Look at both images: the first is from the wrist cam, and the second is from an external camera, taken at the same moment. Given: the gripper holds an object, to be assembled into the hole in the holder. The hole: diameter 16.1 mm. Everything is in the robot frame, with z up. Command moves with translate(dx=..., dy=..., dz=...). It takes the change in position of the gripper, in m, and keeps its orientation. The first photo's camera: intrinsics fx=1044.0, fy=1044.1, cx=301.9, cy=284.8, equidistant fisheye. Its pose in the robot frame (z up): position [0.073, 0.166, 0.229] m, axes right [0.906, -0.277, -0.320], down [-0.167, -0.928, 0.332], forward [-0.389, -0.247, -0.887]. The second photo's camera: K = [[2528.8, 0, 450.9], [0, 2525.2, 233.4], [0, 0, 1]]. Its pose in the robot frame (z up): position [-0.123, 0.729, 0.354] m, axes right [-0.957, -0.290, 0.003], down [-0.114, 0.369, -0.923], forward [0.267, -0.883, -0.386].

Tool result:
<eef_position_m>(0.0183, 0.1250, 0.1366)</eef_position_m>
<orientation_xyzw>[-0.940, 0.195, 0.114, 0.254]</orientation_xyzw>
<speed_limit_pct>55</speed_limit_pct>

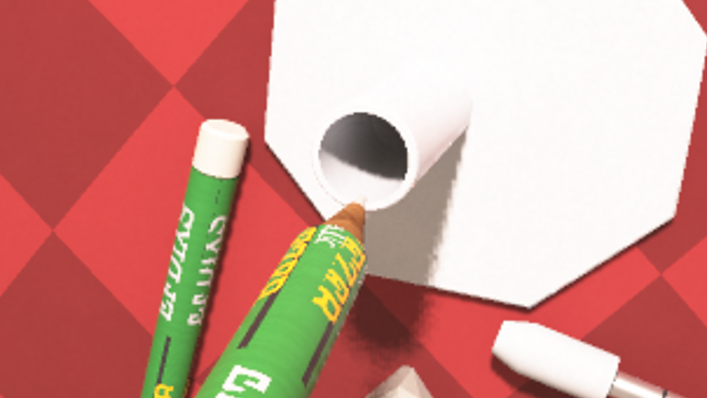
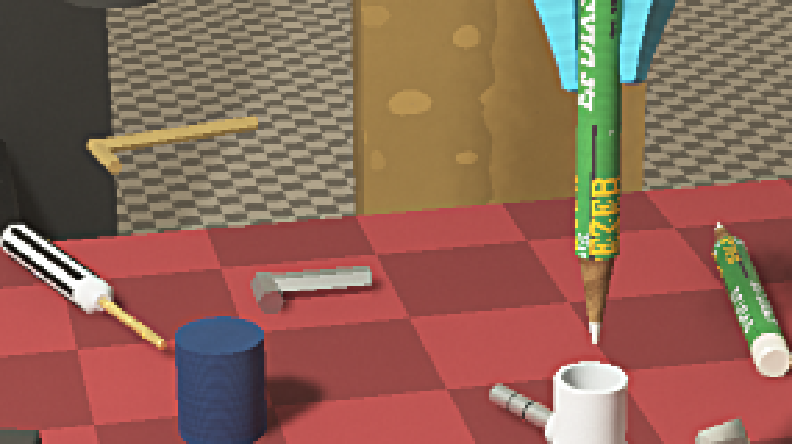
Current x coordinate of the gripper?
0.0183 m
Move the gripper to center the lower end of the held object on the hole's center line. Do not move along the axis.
translate(dx=-0.0004, dy=0.0054, dz=0.0000)
